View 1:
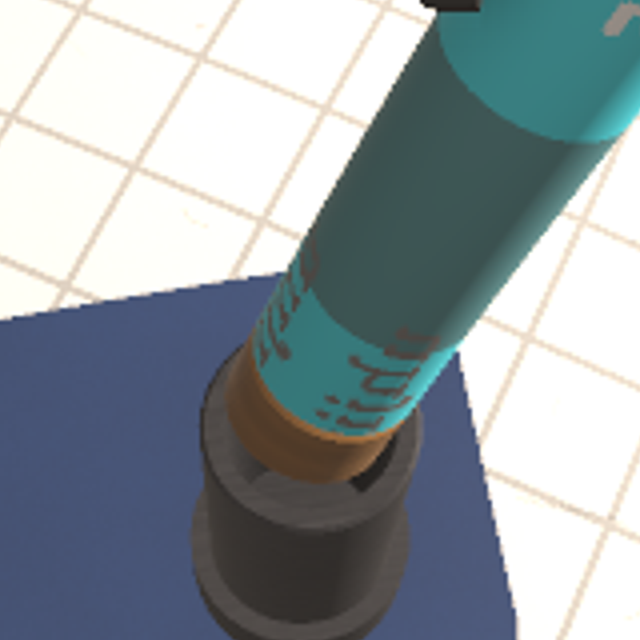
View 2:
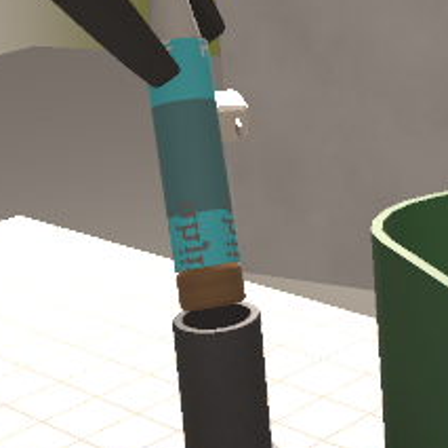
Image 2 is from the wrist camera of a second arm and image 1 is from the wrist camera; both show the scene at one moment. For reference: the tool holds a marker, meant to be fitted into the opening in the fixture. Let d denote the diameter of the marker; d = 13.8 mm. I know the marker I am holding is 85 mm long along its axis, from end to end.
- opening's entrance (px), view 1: (311, 424)
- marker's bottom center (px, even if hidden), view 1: (302, 414)
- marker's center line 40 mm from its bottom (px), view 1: (516, 91)
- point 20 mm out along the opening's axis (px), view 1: (321, 329)
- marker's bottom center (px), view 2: (213, 307)
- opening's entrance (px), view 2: (216, 316)
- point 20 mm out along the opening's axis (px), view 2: (207, 226)
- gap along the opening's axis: 2 mm
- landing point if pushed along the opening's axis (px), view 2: (214, 317)
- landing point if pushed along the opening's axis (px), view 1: (301, 423)
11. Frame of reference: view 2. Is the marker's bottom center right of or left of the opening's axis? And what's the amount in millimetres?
0 mm
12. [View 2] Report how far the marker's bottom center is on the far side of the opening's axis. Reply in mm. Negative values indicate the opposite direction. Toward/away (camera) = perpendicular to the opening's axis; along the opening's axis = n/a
-1
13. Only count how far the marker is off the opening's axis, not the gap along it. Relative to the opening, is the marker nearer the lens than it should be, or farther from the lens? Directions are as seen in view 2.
Nearer
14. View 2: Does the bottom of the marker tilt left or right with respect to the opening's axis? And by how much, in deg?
right, 3.0°
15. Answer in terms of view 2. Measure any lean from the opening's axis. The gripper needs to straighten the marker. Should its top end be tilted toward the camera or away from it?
toward
